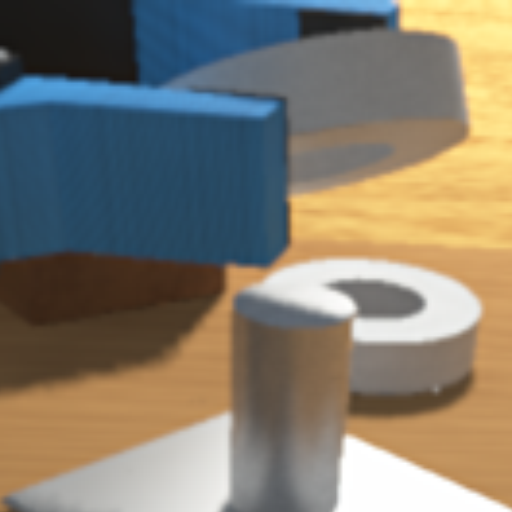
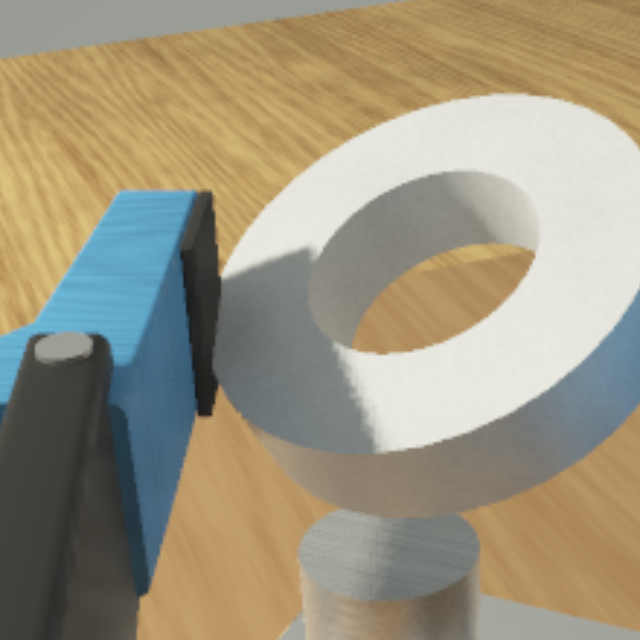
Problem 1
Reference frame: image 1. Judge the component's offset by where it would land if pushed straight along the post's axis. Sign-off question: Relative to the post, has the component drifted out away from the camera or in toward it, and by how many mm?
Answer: In toward the camera, 9.8 mm
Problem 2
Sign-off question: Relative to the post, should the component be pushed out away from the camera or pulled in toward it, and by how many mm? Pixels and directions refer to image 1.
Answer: Out away from the camera, 9.8 mm
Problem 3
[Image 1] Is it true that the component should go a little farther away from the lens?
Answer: Yes
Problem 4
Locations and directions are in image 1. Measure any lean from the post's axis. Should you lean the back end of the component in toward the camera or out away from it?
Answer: toward
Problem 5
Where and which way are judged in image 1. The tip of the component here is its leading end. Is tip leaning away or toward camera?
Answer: toward
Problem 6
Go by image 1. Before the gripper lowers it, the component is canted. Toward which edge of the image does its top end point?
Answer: Left
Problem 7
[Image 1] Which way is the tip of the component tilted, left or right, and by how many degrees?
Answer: Right, 13.9 degrees
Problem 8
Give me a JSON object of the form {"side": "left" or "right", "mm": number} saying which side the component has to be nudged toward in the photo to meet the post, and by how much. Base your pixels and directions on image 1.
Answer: {"side": "left", "mm": 2.3}
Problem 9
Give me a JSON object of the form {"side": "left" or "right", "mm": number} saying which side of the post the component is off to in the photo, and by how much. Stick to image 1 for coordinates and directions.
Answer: {"side": "right", "mm": 2.3}
